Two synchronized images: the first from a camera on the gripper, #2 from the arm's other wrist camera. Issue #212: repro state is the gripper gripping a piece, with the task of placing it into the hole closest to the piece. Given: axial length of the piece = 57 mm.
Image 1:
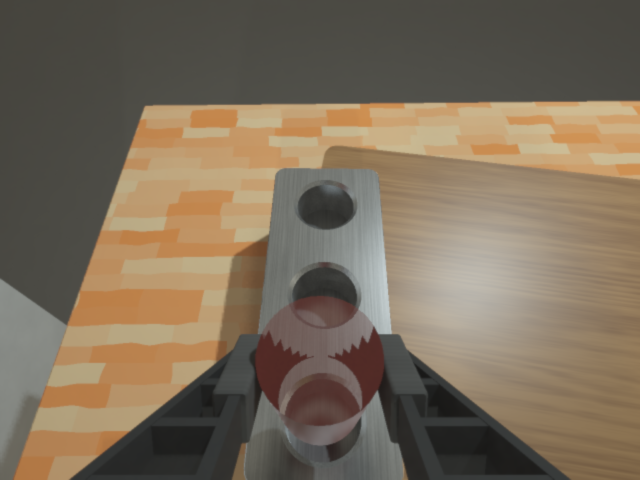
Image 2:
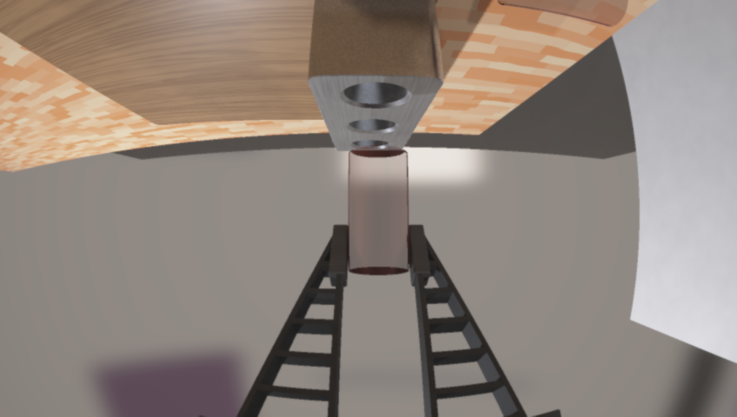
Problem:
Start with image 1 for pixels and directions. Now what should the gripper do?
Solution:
Swing the piece's rear end 2.6° toward the top of the picture, pivoting on its tip. Shift the piece 1.1 mm to the right and 1.2 mm toward the bottom of the picture. Then push it straight in.

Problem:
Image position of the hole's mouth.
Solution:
(322, 417)

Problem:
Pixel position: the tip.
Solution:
(320, 399)

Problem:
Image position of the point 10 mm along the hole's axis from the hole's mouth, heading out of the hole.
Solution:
(323, 412)

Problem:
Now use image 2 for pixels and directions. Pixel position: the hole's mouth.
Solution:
(375, 96)

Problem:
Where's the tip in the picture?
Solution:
(378, 151)

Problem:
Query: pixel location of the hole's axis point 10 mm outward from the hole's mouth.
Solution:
(375, 115)

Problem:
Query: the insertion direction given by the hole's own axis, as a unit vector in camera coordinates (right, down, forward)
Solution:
[0.00, -1.00, 0.01]

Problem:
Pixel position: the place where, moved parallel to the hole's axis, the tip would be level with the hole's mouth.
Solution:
(377, 97)

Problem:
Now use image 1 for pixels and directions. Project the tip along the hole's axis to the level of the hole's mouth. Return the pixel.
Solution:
(320, 414)
